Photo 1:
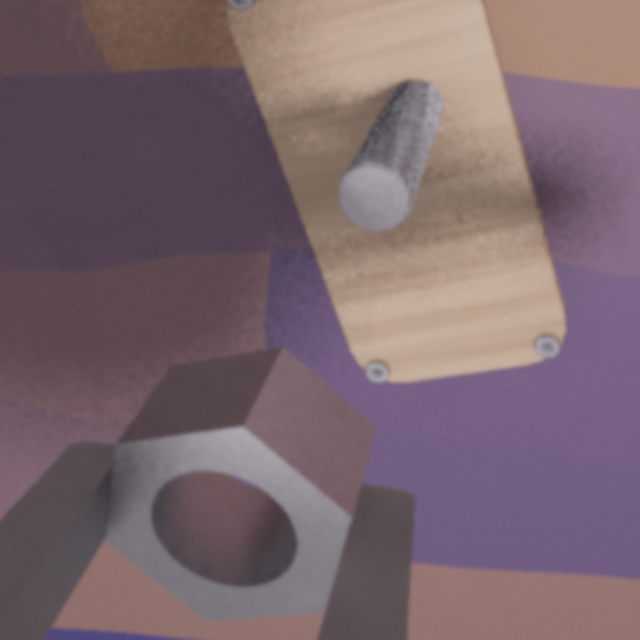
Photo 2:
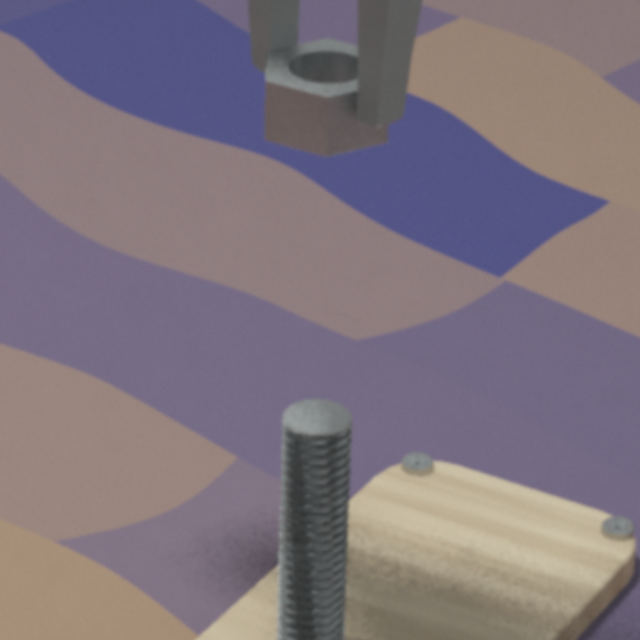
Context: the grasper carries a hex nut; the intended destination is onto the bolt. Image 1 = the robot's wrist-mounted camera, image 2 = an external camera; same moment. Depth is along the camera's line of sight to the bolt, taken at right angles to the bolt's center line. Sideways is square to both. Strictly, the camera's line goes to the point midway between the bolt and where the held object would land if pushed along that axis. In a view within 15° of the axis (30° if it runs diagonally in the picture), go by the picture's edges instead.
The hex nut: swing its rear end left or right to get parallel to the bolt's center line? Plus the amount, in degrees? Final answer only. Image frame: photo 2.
0°

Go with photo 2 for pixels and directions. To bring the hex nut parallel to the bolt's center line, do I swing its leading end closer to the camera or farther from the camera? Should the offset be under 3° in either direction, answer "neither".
neither
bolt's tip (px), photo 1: (373, 199)
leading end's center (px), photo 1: (264, 440)
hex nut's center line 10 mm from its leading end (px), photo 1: (224, 528)
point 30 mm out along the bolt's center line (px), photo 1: (325, 305)
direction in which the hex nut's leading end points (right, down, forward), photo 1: [0.16, -0.37, 0.92]
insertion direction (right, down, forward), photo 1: [0.16, -0.37, 0.92]
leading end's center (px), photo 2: (325, 127)
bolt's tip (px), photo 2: (317, 415)
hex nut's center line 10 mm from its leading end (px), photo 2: (327, 68)
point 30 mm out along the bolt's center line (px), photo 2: (322, 255)
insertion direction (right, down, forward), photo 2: [-0.01, 0.85, 0.53]
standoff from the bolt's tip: 52.7 mm
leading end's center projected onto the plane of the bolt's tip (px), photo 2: (316, 415)
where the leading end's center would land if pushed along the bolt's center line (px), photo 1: (373, 198)
